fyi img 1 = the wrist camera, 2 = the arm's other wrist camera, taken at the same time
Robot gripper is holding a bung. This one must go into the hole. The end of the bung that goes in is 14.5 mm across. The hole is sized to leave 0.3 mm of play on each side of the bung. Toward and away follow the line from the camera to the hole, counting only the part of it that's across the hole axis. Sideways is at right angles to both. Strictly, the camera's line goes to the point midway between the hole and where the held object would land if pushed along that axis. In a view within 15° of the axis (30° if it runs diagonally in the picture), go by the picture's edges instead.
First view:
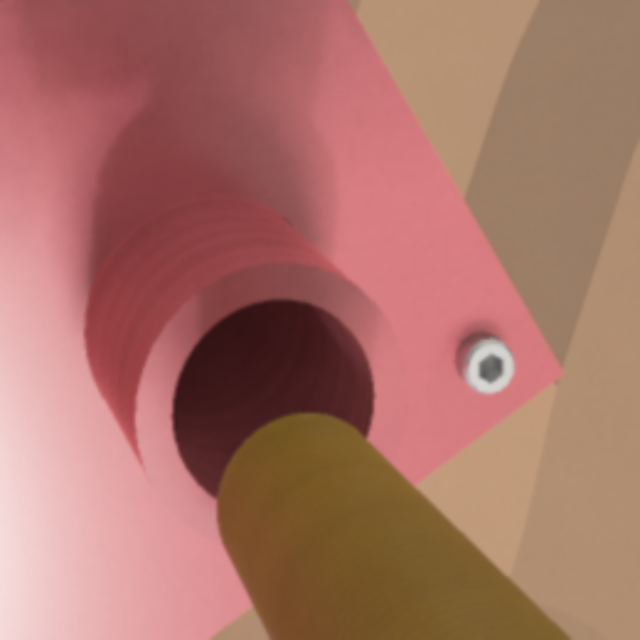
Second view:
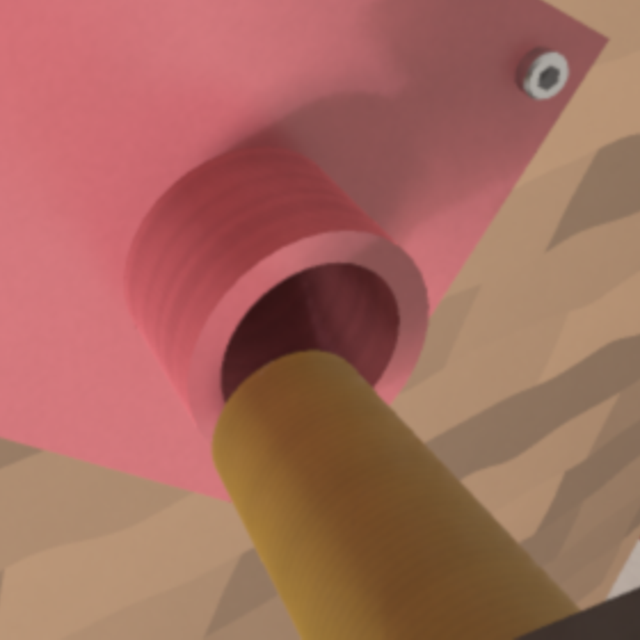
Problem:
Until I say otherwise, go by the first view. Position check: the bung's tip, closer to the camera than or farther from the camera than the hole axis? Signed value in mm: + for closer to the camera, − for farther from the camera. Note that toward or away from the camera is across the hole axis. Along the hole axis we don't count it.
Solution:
-4
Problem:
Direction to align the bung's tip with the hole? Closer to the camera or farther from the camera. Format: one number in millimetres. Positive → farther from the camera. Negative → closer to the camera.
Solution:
-4
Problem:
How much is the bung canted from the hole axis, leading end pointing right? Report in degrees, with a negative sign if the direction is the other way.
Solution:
0
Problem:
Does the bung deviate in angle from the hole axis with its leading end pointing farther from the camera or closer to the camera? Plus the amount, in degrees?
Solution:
0°
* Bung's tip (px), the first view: (301, 502)
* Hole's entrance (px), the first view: (274, 406)
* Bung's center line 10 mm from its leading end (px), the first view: (391, 625)
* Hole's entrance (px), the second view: (311, 351)
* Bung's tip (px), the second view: (288, 424)
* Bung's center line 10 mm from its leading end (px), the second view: (382, 558)
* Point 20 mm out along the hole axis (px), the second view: (525, 622)
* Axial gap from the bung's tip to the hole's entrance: 3 mm
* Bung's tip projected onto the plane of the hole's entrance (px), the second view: (263, 388)
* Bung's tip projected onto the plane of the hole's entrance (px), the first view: (277, 469)
